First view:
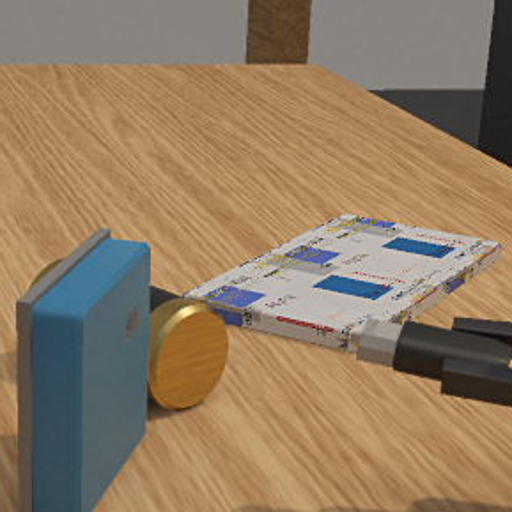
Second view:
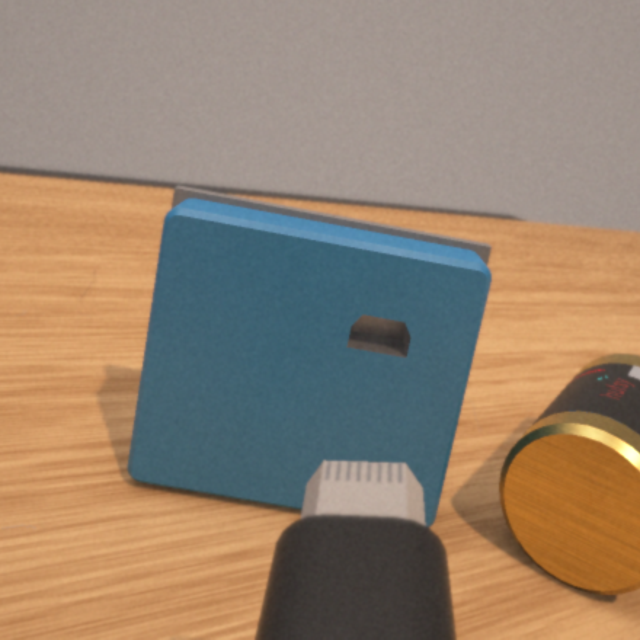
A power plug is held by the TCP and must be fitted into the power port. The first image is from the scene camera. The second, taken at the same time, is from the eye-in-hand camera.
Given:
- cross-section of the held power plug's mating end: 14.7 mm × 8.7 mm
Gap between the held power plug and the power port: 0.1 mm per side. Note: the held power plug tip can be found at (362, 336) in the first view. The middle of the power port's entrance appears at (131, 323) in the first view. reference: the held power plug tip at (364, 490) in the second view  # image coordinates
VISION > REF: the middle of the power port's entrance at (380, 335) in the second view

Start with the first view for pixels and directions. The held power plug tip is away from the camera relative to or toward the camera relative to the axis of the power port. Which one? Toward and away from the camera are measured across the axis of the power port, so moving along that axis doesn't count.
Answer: toward

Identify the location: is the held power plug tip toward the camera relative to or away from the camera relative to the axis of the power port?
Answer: toward

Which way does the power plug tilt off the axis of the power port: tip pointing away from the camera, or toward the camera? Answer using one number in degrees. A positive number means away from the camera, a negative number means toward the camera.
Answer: 1

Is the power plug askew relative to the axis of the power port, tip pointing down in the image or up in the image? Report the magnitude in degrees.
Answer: up, 6°

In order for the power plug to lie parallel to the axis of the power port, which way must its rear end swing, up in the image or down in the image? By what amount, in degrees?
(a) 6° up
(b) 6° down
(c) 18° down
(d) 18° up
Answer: a

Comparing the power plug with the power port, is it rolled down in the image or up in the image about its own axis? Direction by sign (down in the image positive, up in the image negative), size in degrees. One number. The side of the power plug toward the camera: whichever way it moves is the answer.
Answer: 11

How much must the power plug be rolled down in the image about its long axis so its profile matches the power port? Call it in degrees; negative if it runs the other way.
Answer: -11

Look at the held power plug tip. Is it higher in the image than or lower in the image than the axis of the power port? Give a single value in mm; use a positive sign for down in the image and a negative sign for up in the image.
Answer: -4.5

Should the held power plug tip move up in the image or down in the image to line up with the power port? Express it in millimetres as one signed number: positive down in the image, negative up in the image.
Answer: 4.5

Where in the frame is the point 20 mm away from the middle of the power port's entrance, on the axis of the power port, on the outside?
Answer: (190, 330)

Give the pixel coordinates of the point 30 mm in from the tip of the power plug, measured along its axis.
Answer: (455, 357)

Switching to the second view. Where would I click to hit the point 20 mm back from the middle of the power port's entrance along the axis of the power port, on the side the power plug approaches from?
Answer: (385, 369)

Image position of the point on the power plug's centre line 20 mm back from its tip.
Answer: (357, 625)

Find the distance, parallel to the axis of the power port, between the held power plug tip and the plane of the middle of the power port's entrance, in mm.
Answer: 77.4 mm

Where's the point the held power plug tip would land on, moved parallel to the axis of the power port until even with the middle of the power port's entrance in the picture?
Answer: (355, 301)

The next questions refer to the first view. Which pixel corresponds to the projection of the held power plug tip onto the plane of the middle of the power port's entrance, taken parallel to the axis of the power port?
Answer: (126, 308)

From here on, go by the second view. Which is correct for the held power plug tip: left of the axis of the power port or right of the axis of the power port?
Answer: left

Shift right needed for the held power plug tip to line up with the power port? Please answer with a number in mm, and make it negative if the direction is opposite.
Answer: 5.1
